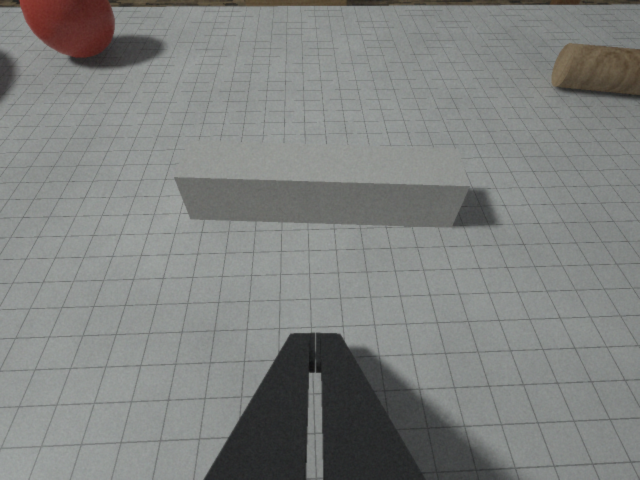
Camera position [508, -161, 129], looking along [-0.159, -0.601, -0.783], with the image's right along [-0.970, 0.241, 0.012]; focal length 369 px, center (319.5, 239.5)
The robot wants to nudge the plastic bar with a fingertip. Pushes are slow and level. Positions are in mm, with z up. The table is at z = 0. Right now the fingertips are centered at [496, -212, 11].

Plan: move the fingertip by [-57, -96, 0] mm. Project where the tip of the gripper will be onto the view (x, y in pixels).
[379, 143]

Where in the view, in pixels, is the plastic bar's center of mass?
[321, 184]

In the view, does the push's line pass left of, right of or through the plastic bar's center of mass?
Right of it

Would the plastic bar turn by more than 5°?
Yes.

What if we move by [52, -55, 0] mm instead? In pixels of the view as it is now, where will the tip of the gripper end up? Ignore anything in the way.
[159, 242]

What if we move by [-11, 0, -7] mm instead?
[344, 339]

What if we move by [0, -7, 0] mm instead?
[310, 318]

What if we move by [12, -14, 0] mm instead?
[273, 309]

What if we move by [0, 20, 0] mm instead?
[330, 397]

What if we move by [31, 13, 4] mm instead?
[224, 395]
